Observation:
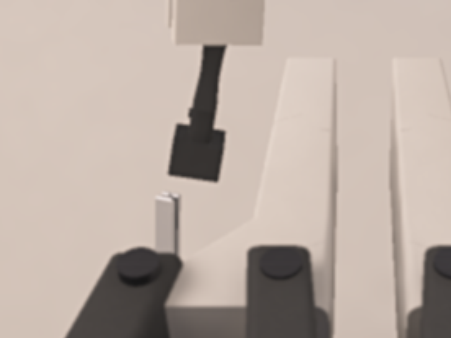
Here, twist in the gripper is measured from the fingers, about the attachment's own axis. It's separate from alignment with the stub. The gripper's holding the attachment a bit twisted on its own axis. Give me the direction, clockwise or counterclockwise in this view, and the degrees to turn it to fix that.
Counterclockwise, 9°
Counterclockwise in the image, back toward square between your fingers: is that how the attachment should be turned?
Yes
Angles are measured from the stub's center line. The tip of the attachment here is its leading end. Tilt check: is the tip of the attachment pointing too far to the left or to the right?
left
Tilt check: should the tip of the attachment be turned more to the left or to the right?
right
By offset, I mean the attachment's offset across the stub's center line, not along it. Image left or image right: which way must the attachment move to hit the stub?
Image left
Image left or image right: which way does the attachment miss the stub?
Image right
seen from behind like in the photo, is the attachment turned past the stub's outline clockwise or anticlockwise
anticlockwise
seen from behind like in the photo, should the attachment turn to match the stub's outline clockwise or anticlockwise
clockwise
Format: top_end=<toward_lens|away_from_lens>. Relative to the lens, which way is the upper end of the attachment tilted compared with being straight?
top_end=toward_lens
